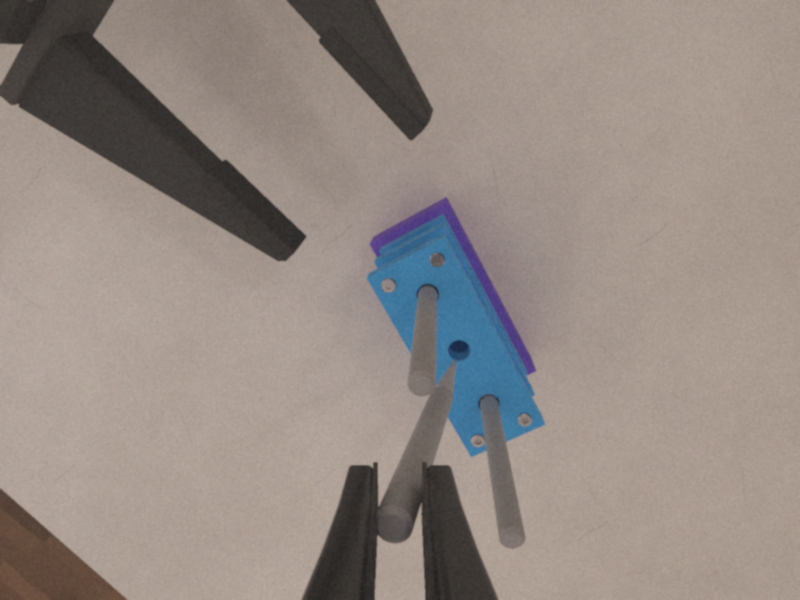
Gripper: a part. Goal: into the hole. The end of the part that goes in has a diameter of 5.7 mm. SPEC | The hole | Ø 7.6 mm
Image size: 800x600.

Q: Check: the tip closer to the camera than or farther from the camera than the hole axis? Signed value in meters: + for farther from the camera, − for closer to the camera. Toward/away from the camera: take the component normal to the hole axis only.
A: 0.003
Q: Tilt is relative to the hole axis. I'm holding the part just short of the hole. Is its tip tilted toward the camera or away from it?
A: Away from the camera.
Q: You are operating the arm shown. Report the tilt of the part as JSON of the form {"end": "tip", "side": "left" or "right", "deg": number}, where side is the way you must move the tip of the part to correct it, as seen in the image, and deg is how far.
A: {"end": "tip", "side": "left", "deg": 5.7}
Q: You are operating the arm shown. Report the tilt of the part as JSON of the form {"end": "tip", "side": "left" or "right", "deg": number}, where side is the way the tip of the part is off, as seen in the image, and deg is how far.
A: {"end": "tip", "side": "right", "deg": 5.7}
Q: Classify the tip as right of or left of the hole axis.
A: Left
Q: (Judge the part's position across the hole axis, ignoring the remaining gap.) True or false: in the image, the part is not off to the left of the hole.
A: False
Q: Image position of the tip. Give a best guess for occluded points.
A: [455, 360]
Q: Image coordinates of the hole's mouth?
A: [459, 350]
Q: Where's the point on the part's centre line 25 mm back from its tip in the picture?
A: [448, 379]
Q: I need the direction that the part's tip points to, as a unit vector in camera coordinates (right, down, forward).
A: [0.18, -0.13, 0.98]
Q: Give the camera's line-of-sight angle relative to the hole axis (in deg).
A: 22.0
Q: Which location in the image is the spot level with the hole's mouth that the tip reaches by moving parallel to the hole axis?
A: [455, 358]
